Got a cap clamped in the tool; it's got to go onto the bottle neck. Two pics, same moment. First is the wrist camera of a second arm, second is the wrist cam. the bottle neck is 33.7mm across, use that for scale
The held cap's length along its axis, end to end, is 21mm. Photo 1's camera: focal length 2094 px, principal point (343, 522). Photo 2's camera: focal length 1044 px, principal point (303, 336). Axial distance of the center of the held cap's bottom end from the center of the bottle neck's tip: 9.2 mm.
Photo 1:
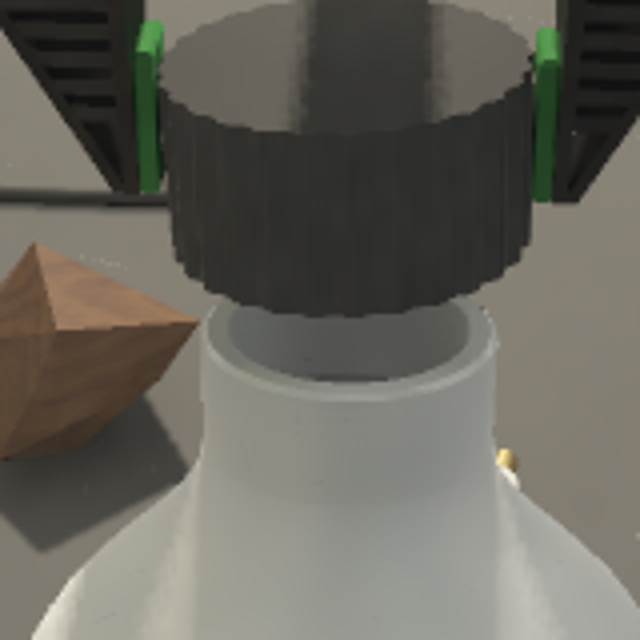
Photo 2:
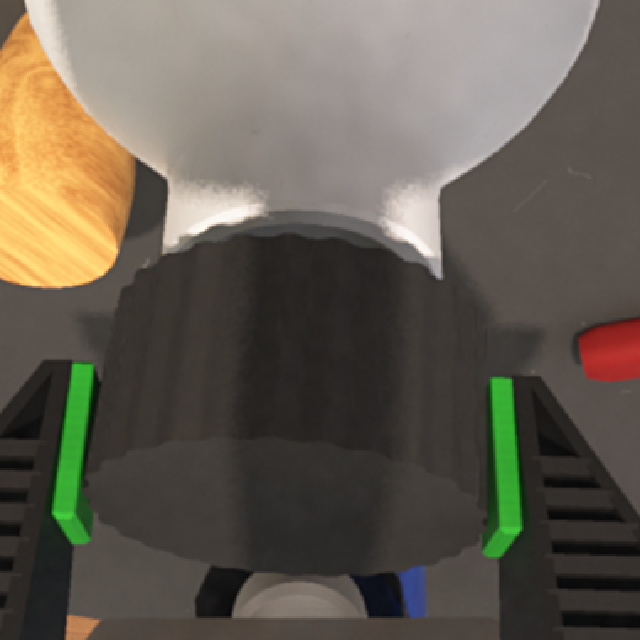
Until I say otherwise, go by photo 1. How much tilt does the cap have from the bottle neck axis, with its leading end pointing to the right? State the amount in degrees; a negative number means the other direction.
3
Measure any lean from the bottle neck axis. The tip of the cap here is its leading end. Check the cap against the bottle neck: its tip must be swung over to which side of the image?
Left
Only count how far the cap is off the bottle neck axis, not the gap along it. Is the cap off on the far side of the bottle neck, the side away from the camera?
Yes
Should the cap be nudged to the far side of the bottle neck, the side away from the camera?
No
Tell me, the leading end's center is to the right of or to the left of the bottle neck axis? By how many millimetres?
Right, 0.1 mm
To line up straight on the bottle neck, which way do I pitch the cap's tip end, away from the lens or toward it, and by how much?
Toward the lens, 2°
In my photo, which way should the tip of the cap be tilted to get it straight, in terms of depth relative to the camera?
Toward the camera
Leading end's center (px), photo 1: (351, 234)
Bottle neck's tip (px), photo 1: (349, 326)
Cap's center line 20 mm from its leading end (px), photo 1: (344, 66)
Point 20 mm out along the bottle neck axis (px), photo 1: (351, 161)
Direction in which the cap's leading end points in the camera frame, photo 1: [0.04, 0.83, 0.55]
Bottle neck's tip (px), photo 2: (300, 293)
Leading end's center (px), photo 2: (299, 338)
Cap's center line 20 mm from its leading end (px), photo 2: (284, 510)
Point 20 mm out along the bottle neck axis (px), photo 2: (296, 446)
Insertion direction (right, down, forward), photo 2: [0.02, -0.86, 0.51]
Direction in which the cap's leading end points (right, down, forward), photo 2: [0.07, -0.87, 0.48]
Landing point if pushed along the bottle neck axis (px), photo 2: (301, 269)
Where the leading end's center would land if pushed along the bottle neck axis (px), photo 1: (350, 307)
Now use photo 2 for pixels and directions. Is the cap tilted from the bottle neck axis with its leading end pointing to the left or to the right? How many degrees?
Right, 3°
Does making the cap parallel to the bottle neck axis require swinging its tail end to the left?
No
